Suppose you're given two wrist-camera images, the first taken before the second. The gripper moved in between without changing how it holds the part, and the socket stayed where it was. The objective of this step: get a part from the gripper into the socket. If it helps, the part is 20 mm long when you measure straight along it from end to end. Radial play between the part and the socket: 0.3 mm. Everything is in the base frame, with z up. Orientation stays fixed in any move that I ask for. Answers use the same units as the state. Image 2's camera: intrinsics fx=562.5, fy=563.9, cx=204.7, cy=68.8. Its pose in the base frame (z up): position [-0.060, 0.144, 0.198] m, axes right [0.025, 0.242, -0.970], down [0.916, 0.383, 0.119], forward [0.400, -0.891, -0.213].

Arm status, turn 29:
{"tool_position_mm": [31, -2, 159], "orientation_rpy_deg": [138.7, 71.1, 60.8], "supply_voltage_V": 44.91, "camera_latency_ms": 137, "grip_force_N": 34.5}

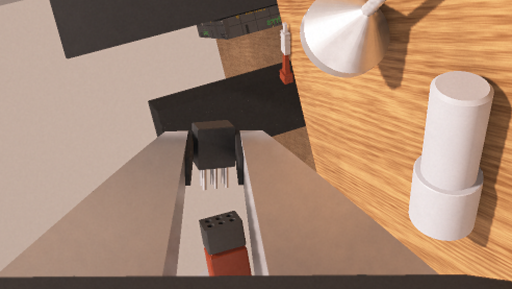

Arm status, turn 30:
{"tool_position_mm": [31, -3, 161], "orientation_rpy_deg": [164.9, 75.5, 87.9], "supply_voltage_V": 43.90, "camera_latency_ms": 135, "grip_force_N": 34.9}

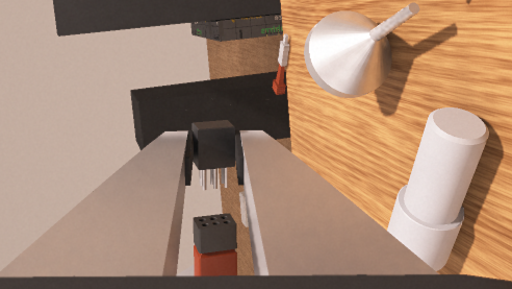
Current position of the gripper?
[31, -3, 161]

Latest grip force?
34.9 N

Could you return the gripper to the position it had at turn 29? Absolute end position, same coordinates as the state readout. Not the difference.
[31, -2, 159]
